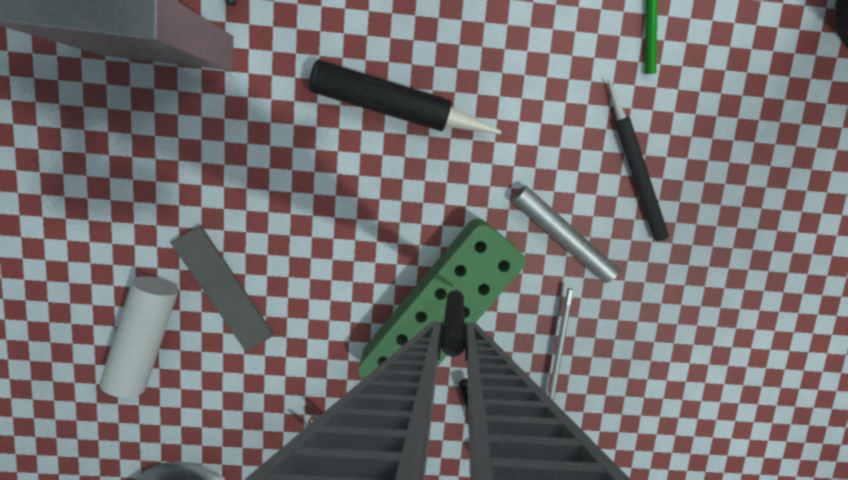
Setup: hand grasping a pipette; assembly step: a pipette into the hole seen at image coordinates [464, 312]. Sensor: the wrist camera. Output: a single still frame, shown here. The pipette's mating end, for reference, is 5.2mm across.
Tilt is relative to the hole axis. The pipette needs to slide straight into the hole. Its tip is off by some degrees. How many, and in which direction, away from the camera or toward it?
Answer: 7 degrees, away from the camera.
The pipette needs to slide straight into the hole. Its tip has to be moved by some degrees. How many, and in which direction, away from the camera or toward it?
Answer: 7 degrees, toward the camera.
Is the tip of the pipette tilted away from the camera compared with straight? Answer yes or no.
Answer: yes
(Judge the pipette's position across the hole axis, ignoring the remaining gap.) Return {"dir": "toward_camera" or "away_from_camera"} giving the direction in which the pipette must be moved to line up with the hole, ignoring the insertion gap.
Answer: {"dir": "away_from_camera"}
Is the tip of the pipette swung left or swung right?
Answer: It's swung right.
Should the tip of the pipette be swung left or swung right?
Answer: It should be swung left.
